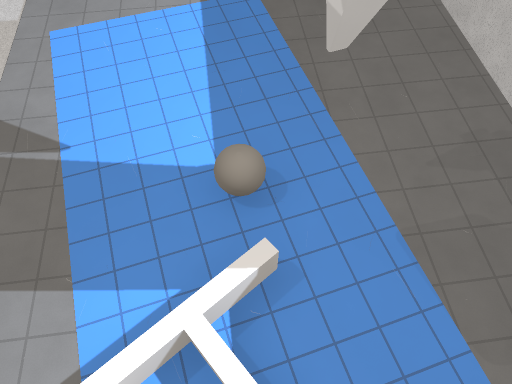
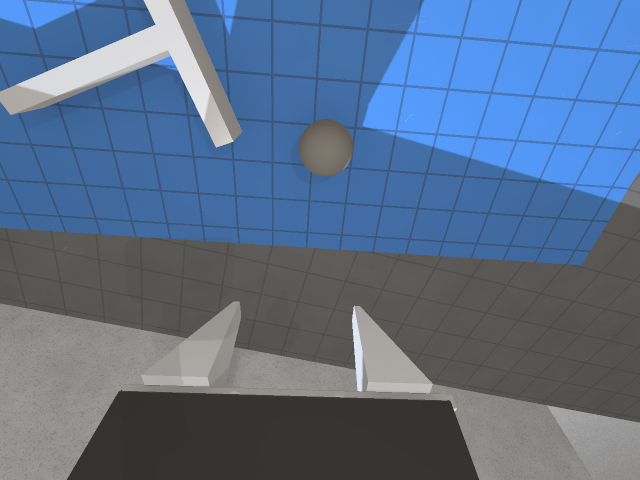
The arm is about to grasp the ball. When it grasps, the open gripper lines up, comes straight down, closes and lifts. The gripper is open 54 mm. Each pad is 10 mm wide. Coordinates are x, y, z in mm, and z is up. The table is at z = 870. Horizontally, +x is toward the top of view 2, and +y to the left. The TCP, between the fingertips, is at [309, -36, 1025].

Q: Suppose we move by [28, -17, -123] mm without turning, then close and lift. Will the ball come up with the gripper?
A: No.

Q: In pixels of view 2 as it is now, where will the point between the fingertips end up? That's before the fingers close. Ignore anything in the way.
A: [328, 169]

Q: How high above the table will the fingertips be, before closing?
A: 32 mm

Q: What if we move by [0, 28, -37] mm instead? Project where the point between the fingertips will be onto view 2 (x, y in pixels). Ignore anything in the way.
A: [253, 265]

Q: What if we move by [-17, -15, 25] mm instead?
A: [328, 380]

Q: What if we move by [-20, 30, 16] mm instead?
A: [231, 366]

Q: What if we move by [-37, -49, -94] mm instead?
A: [368, 261]
